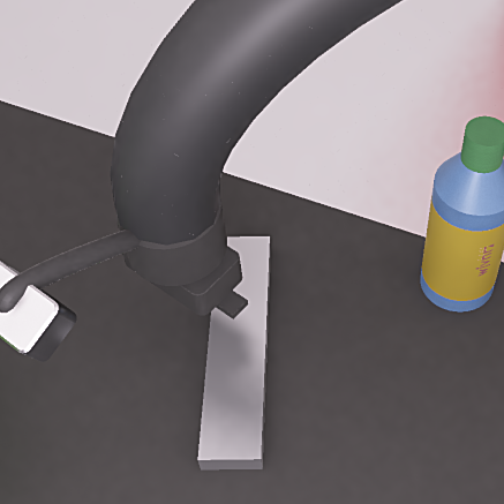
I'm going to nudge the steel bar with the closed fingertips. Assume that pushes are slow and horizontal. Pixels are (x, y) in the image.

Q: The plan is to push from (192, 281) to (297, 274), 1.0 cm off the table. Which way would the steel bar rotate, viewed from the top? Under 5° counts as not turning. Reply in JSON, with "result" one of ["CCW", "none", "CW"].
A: {"result": "CW"}
